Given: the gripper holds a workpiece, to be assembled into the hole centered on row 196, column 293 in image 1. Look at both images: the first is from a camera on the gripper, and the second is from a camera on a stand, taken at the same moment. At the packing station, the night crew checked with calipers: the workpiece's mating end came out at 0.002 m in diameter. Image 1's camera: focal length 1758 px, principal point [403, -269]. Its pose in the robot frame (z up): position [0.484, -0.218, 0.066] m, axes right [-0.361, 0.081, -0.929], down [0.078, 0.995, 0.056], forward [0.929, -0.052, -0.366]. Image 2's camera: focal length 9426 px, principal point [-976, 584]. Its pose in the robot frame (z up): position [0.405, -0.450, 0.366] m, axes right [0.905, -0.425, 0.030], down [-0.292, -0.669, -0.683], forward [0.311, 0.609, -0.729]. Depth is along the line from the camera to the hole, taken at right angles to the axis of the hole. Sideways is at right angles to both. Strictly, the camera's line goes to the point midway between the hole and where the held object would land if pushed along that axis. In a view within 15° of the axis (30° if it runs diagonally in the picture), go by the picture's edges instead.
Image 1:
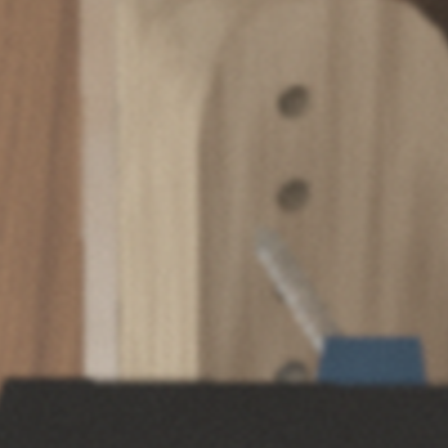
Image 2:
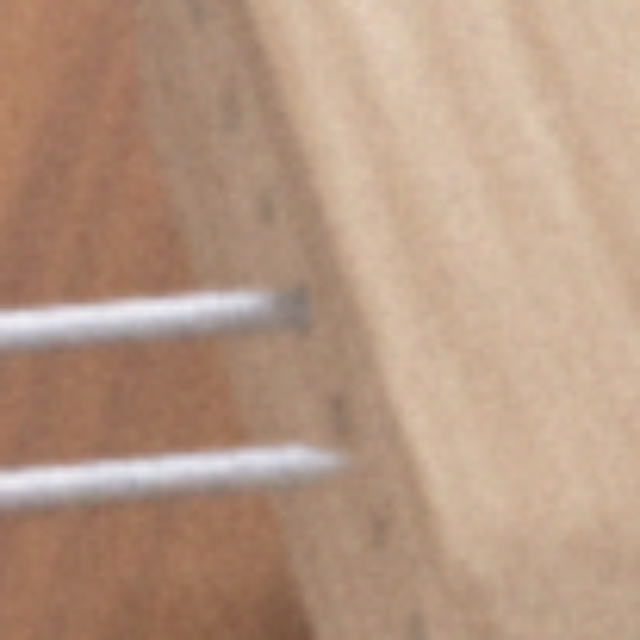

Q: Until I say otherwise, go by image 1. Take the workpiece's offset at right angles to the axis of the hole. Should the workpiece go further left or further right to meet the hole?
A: right
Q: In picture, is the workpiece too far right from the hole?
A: No
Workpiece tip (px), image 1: [256, 225]
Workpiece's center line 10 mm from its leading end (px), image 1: [299, 291]
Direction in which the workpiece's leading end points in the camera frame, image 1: [-0.37, -0.21, 0.91]
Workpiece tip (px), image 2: [358, 463]
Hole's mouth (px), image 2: [378, 525]
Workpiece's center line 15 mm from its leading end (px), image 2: [64, 491]
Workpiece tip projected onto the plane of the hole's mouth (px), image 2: [380, 461]
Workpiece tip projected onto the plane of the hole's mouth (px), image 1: [252, 218]
